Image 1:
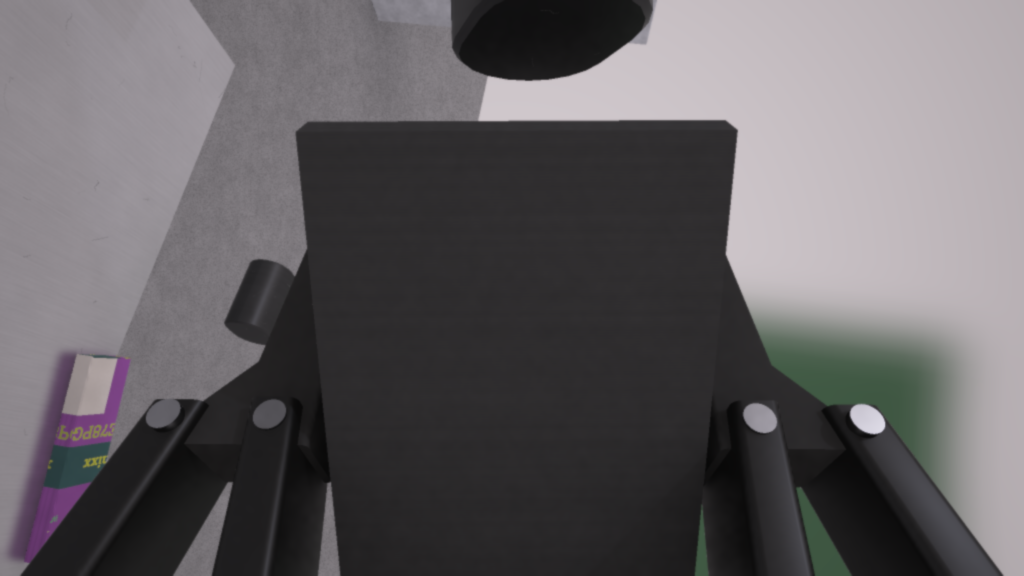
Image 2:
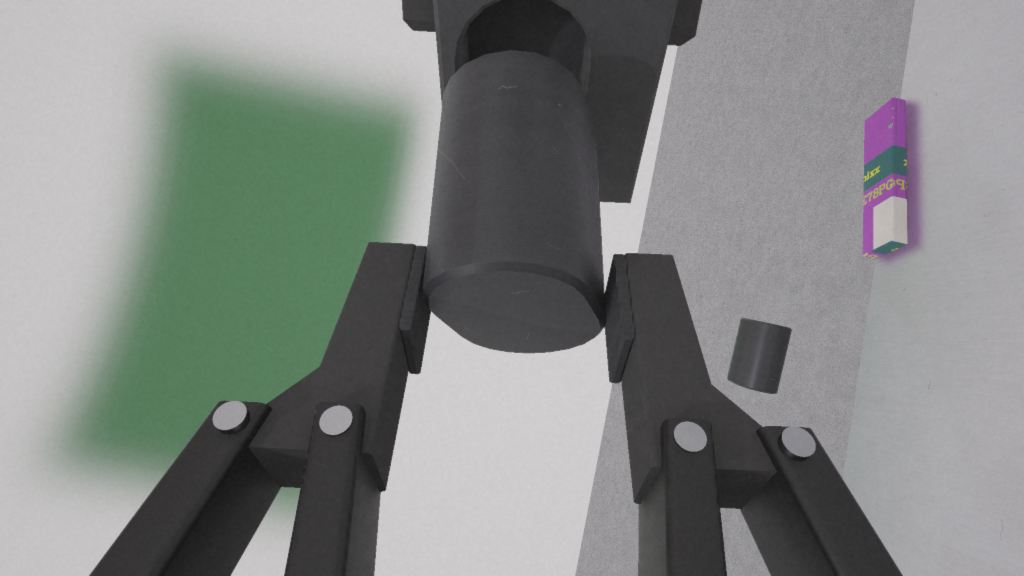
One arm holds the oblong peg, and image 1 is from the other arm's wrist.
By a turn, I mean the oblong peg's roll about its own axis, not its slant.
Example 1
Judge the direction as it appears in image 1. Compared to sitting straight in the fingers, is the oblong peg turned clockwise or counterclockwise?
clockwise
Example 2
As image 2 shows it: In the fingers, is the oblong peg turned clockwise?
no
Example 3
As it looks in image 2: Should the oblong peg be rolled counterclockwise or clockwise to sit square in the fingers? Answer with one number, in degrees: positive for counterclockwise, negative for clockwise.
-21
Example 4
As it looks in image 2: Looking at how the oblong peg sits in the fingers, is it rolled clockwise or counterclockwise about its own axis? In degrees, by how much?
21 degrees counterclockwise
